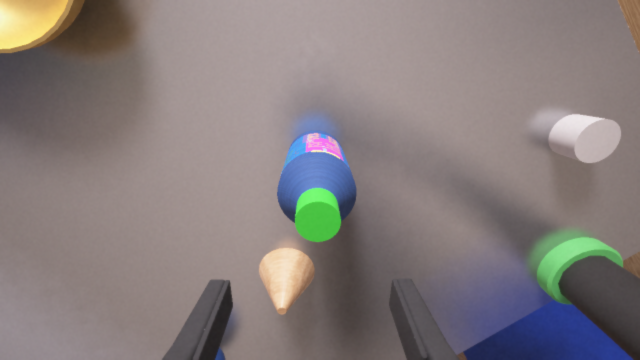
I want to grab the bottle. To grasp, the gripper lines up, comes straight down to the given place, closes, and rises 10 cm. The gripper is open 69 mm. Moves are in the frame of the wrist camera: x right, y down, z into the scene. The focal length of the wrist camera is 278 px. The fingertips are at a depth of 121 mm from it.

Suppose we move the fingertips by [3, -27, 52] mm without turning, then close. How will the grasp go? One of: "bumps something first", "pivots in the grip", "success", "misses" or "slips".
success

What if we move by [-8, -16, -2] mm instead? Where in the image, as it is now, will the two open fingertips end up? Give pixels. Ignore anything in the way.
[211, 256] and [372, 255]

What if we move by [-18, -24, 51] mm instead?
[229, 220] and [340, 220]

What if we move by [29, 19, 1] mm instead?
[298, 335] and [455, 333]

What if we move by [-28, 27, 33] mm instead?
[200, 317] and [324, 316]
